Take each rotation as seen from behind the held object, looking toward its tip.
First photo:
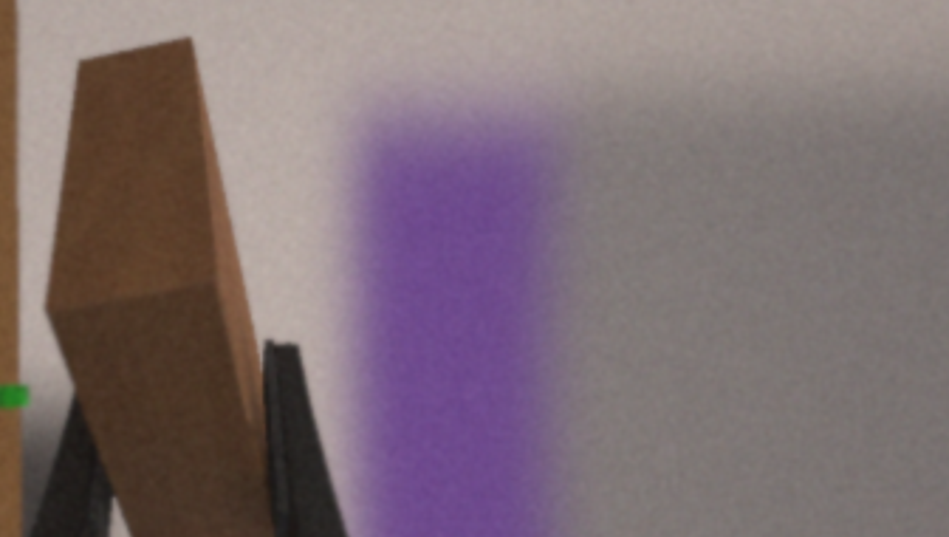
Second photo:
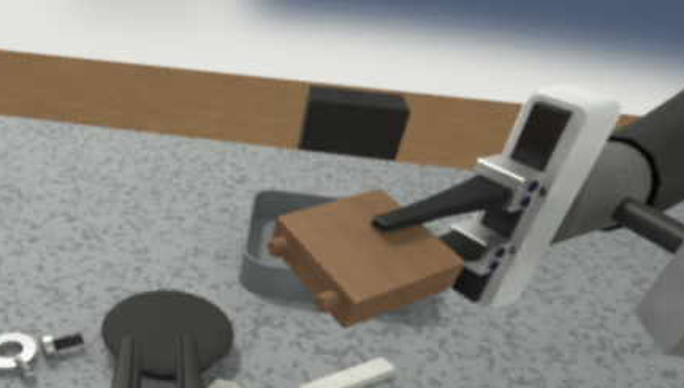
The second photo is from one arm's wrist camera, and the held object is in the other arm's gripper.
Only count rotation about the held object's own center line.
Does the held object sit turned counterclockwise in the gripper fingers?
yes

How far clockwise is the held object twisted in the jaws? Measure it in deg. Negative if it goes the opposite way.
-11
